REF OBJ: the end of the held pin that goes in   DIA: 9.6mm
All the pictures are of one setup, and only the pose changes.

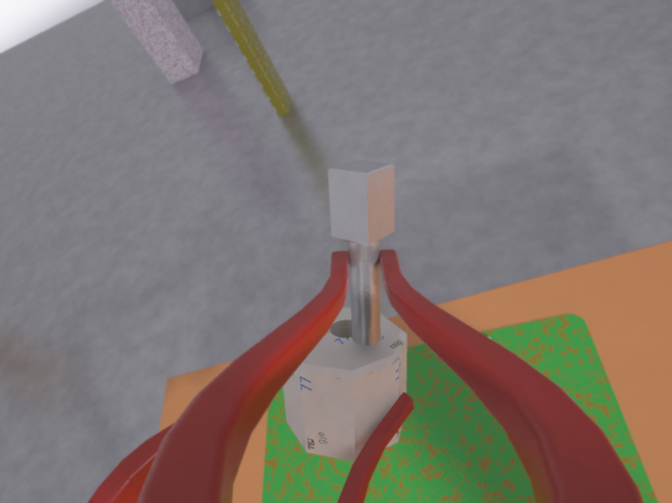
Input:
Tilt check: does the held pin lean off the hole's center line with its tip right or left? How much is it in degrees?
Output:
0°

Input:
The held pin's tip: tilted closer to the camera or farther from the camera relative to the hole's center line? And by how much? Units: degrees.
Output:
0°

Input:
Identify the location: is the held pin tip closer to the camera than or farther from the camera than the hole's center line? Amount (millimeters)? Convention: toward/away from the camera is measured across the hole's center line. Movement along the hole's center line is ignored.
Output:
11.9 mm closer

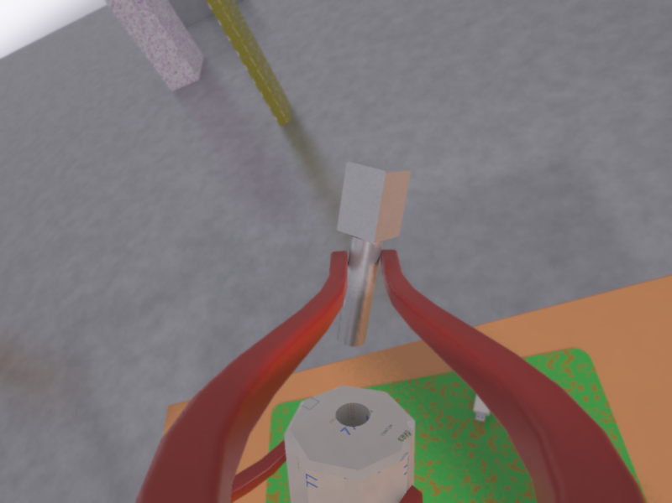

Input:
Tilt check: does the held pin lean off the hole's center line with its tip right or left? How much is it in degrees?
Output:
10° left

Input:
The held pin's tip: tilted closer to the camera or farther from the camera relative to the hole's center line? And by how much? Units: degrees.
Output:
3° closer

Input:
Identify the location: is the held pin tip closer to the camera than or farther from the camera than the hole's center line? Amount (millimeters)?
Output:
1.7 mm farther

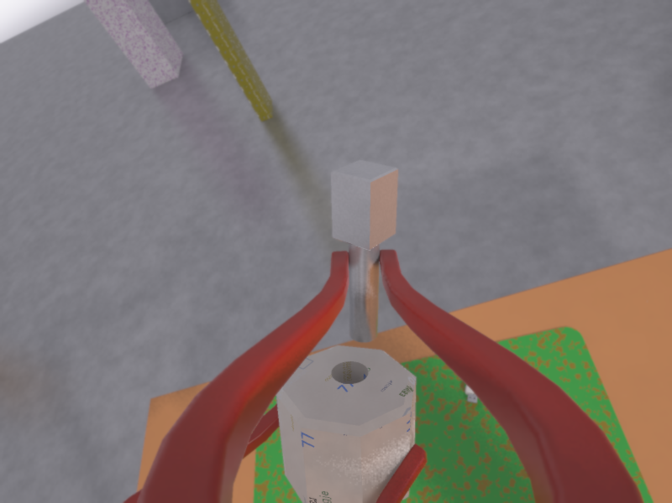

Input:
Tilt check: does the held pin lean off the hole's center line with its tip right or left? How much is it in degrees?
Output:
1° left

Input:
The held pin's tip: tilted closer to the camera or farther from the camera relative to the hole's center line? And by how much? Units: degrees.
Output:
5° farther

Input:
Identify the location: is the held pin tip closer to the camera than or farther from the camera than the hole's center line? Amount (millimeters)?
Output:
9.8 mm farther

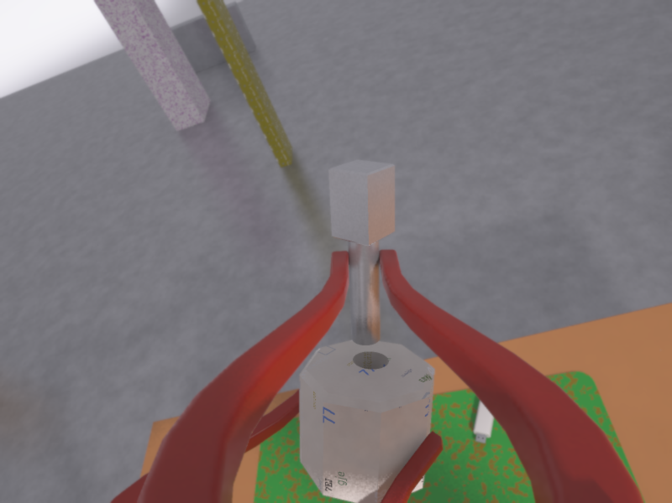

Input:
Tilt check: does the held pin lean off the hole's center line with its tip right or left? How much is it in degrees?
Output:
3° right

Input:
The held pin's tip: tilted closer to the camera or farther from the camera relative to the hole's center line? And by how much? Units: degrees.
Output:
6° farther

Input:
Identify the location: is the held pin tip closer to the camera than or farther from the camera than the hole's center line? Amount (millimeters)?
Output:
0.2 mm closer

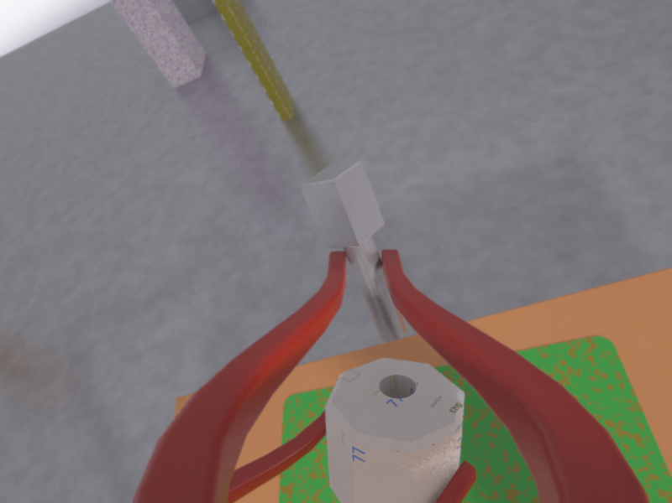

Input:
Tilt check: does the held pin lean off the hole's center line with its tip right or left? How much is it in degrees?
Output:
18° right

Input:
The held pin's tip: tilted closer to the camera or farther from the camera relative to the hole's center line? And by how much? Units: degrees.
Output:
2° farther

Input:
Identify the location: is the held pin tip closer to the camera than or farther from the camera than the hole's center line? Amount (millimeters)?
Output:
8.9 mm farther

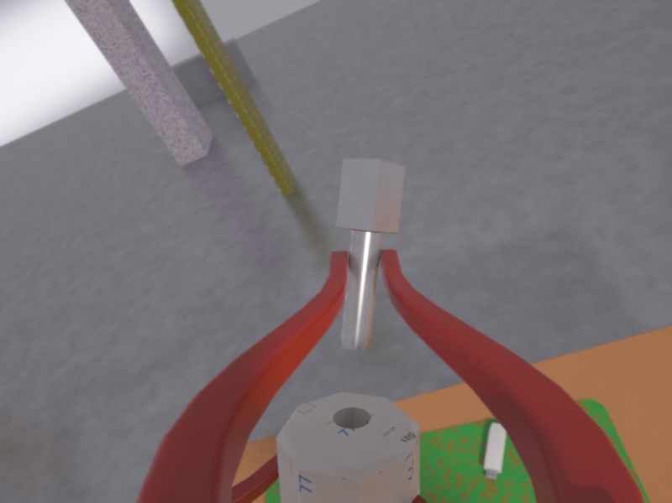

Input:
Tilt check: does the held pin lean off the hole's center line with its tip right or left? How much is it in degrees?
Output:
8° left

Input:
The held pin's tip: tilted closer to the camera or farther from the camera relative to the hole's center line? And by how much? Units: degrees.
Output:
9° closer

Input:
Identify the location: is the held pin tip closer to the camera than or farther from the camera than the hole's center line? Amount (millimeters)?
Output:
2.7 mm farther
